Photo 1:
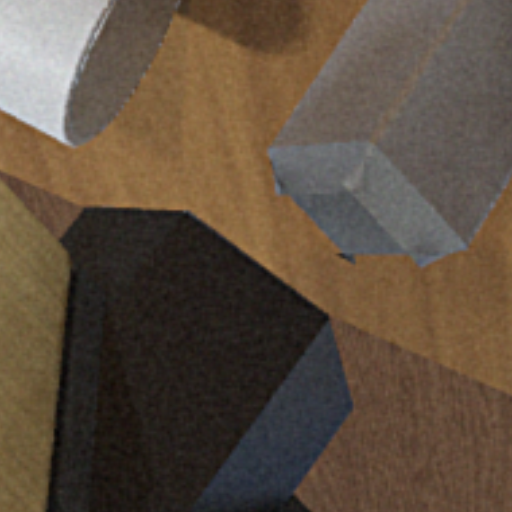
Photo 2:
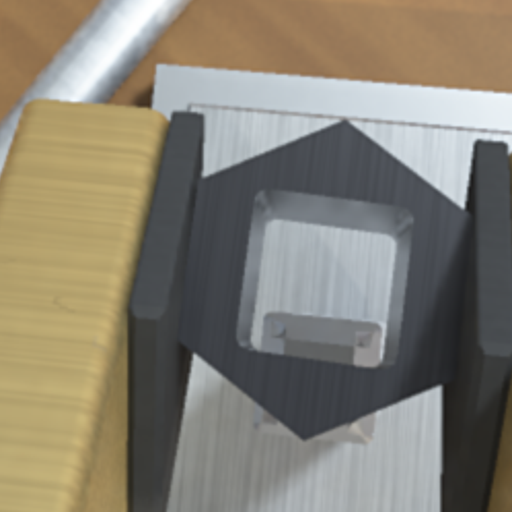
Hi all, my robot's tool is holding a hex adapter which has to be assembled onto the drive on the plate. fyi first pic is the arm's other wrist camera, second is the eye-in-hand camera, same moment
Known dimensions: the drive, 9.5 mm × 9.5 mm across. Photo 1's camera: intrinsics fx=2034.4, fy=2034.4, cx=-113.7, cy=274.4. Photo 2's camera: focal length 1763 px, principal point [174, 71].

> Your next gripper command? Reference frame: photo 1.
Swing the hex adapter's tail end 3° right, pivoting on its leading end. Twist it 2° counterclockwise, as seen from its tail end. Shift the hex adapter 3.6 mm right and 5.4 mm to the near side. Then slide it straight on.

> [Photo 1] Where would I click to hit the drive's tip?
[347, 224]

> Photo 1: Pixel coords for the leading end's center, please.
[221, 302]

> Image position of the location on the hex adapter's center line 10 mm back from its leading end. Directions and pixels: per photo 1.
[125, 431]

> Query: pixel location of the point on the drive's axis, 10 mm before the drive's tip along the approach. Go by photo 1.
[259, 361]

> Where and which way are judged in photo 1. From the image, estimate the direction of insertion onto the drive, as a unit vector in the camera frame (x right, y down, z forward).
[0.56, -0.78, 0.28]

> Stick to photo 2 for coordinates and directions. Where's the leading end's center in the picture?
[323, 292]

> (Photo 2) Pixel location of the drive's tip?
[316, 378]

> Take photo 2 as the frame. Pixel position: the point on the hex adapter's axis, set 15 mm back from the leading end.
[324, 284]

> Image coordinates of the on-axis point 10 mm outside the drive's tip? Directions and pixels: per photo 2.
[309, 382]

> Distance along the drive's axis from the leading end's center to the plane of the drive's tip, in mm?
6.1 mm

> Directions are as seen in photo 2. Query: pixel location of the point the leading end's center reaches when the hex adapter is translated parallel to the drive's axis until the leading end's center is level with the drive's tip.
[327, 294]

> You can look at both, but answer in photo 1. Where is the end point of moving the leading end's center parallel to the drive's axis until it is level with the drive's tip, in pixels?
[273, 223]
